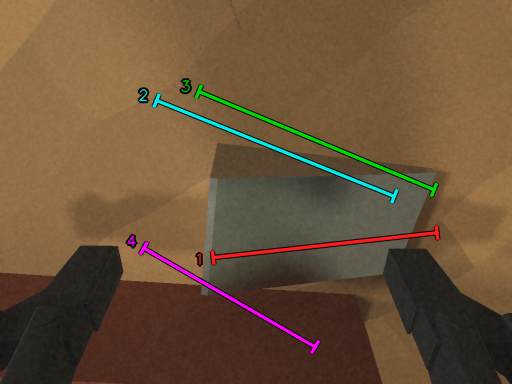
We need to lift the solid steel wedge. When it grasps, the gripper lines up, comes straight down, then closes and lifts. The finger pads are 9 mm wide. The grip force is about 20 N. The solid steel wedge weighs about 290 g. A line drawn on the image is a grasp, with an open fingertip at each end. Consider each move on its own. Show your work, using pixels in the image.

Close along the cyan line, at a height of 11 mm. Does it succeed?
Open fingertips: [156, 100] and [394, 196]
Way in: clear.
The fingers overlap it by 6 mm from their tips.
They meet a corner or a slope.
That's too steep for friction to hold.
Answer: No.

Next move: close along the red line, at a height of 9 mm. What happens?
Open fingertips: [213, 257] and [437, 232]
Way in: a finger hits the solid steel wedge at [208, 283].
Answer: A finger hits the solid steel wedge on the way in.
